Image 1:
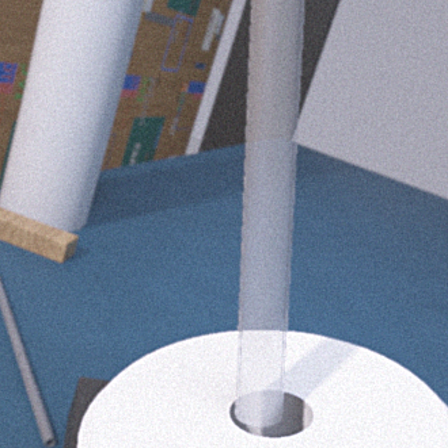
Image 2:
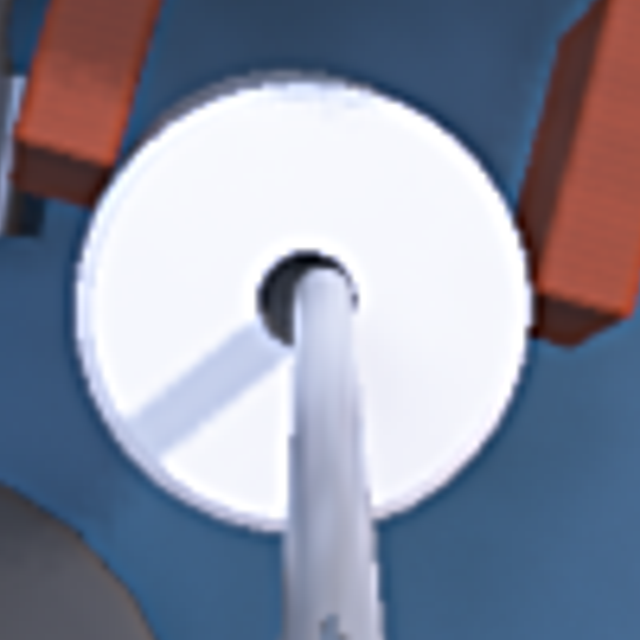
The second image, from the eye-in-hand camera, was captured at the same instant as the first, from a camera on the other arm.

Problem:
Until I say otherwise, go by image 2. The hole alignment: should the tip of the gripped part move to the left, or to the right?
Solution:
left
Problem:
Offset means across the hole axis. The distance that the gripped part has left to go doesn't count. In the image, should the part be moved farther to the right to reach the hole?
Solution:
No
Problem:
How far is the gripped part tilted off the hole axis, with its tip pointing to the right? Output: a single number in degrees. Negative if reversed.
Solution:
3
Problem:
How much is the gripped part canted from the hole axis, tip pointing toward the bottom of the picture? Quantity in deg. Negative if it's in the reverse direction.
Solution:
-2
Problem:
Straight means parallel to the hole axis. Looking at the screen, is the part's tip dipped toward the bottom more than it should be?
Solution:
No
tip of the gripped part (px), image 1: (258, 414)
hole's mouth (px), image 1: (271, 412)
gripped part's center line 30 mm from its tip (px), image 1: (274, 80)
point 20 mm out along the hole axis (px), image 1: (274, 200)
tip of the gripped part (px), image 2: (323, 295)
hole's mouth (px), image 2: (306, 299)
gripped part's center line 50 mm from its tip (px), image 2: (326, 415)
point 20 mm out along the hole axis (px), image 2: (319, 331)
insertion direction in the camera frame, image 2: [0.01, -0.13, 0.99]
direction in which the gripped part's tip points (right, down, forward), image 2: [0.06, -0.17, 0.98]
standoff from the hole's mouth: 0.3 mm
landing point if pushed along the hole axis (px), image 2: (323, 295)
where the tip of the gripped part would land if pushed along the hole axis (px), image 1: (258, 416)
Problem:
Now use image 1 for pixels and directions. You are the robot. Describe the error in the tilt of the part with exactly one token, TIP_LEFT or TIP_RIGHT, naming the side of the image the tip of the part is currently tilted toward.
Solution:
TIP_LEFT
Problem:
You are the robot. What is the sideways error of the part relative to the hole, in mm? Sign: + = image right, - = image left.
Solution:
-1.1 mm
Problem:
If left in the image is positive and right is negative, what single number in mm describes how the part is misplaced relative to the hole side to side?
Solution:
+1.1 mm
